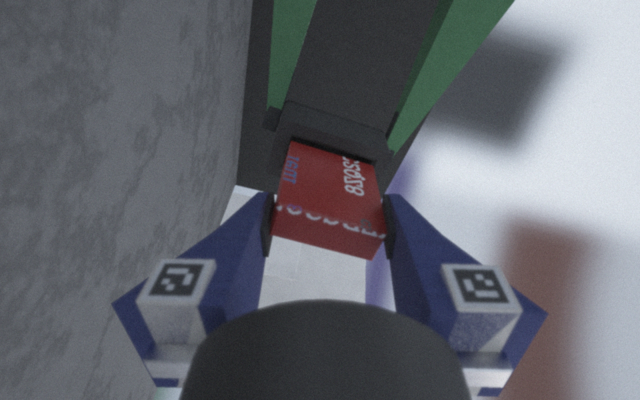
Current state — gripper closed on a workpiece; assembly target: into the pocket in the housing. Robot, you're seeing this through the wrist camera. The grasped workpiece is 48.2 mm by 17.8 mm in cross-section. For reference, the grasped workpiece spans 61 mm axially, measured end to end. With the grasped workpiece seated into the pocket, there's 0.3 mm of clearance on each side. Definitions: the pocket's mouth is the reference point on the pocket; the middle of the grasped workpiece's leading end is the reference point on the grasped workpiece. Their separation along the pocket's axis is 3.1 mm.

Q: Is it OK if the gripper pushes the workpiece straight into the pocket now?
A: Yes. It's lined up and straight, so push it straight in.

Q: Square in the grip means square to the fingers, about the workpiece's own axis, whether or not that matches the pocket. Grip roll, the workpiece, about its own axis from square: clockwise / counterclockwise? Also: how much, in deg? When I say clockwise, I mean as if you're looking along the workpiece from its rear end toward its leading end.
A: 18 degrees clockwise

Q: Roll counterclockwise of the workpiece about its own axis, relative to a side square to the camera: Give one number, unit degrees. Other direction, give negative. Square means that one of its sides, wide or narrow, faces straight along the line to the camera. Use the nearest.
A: -19
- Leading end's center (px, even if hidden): (327, 166)
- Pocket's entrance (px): (327, 163)
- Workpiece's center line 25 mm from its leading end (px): (327, 189)
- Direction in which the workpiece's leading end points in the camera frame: [0.02, -0.56, 0.83]
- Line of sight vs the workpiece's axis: 28 degrees
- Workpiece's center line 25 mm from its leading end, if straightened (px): (327, 189)
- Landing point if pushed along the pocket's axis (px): (327, 163)
